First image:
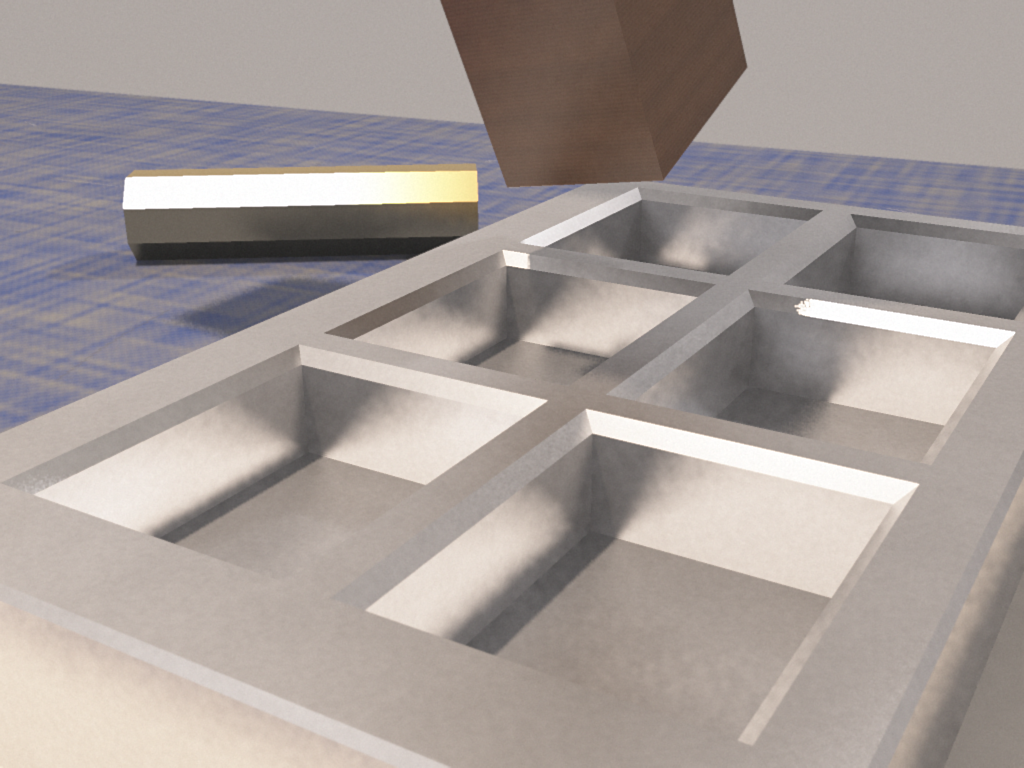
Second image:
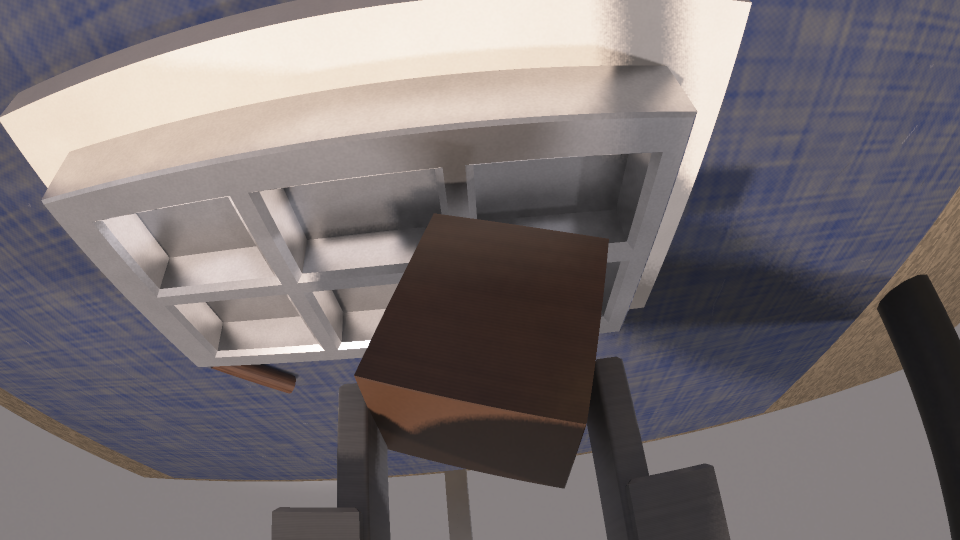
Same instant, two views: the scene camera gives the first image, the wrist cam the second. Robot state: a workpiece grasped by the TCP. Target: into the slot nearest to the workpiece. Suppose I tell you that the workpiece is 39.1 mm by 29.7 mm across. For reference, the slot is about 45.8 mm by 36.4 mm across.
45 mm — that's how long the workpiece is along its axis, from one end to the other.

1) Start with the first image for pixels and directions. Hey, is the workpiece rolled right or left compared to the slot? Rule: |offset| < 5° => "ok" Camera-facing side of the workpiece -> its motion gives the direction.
ok
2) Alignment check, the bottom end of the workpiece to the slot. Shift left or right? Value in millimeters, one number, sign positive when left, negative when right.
-9
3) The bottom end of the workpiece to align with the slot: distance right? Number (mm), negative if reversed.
+9
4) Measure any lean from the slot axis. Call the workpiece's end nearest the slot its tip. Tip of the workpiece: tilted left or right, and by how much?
Right by 16°
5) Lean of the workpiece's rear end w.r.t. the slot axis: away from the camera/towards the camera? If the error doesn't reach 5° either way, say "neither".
towards
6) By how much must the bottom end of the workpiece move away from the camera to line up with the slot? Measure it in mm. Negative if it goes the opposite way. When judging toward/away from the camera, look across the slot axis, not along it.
+12
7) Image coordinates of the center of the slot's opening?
[677, 225]
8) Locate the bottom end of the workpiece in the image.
[630, 127]
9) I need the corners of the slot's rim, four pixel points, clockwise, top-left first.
[533, 241], [642, 190], [810, 211], [721, 270]
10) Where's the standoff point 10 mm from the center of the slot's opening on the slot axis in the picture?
[679, 173]
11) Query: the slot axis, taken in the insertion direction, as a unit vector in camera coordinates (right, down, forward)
[0.01, 0.93, 0.38]
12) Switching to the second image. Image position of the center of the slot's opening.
[561, 212]
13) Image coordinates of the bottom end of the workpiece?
[518, 272]
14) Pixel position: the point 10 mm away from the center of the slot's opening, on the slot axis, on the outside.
[568, 241]
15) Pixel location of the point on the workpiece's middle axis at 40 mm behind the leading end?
[475, 420]
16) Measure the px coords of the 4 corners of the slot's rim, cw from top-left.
[473, 170], [654, 157], [628, 246], [480, 261]
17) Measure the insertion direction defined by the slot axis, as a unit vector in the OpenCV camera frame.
[-0.10, -0.81, 0.59]
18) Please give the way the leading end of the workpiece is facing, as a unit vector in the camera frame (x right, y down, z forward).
[0.24, -0.69, 0.68]
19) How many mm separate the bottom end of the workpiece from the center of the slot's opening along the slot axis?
21 mm
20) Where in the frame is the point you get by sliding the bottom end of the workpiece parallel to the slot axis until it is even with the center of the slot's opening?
[507, 209]
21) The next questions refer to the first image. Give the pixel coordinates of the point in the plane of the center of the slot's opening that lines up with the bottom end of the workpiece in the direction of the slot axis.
[626, 242]
